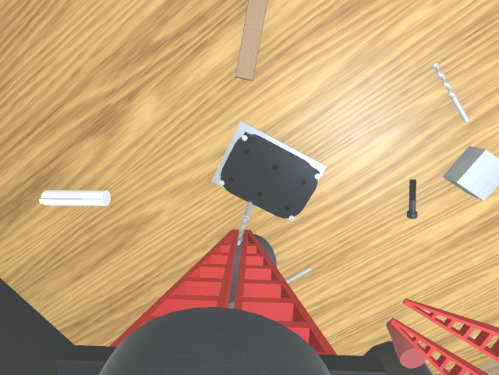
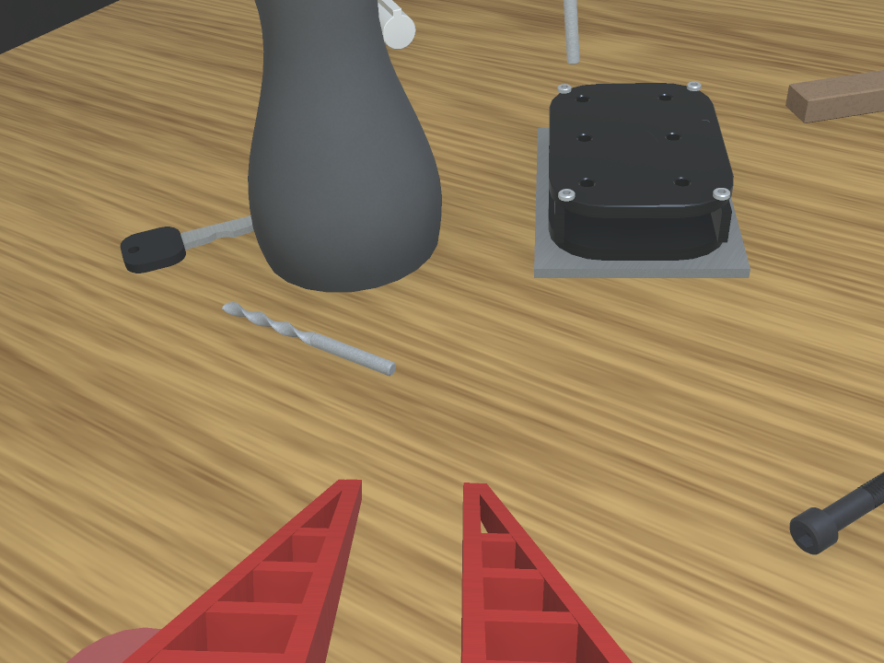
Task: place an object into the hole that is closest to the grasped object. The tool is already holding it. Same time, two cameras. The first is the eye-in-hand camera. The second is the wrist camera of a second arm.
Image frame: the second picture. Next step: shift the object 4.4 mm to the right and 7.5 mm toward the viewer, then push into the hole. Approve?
No. Swing the object's tail end 5° to the right and 3° toward the viewer, pivoting on its leading end. Then make that move, and slide it straight in.
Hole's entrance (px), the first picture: (259, 194)
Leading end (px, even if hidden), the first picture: (249, 203)
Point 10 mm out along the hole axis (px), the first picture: (259, 198)
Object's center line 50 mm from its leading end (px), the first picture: (242, 232)
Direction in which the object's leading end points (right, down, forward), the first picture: [0.11, -0.34, 0.93]
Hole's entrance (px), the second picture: (584, 137)
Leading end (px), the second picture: (573, 62)
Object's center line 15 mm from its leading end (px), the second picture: (571, 17)
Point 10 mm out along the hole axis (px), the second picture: (585, 110)
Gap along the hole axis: 23.7 mm
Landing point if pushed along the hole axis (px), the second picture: (571, 127)
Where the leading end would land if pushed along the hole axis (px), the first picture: (250, 194)
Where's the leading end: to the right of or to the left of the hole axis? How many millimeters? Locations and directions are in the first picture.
Left, 8.8 mm
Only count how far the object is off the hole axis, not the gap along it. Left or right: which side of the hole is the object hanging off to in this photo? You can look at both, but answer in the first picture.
left
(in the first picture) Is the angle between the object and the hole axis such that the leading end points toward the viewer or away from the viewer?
Toward
